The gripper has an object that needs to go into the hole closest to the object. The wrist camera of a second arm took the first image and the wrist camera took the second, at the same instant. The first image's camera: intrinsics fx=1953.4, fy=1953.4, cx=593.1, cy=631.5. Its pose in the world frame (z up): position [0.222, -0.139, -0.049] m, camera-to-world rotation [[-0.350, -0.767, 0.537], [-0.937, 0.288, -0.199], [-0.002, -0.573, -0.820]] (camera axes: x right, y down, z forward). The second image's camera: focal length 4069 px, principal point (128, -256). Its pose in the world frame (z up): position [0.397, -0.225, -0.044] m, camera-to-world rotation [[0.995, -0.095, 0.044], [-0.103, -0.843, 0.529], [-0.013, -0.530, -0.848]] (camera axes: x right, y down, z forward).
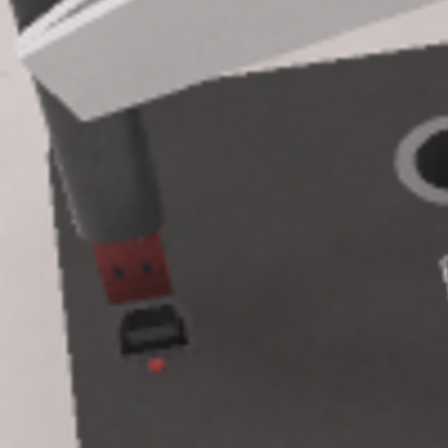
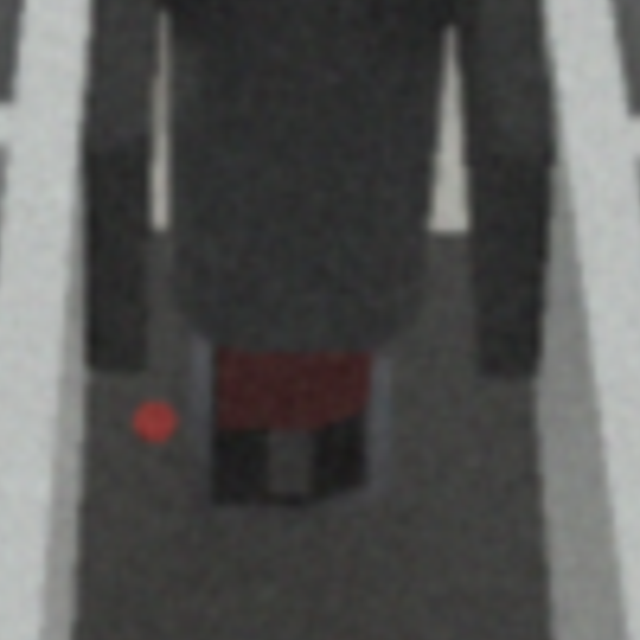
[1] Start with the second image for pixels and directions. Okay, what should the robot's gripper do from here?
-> It's lined up and straight, so slide it straight in.
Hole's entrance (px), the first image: (151, 329)
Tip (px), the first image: (138, 281)
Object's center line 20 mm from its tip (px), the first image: (106, 161)
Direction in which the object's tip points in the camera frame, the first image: [0.00, 0.57, 0.82]
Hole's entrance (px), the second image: (289, 426)
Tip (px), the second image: (293, 355)
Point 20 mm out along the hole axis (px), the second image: (298, 257)
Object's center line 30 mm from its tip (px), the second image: (304, 68)
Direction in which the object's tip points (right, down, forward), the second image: [0.02, 0.53, 0.85]
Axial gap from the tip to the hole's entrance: 8.7 mm
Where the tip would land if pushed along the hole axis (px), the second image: (289, 425)
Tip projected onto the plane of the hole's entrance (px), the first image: (151, 329)
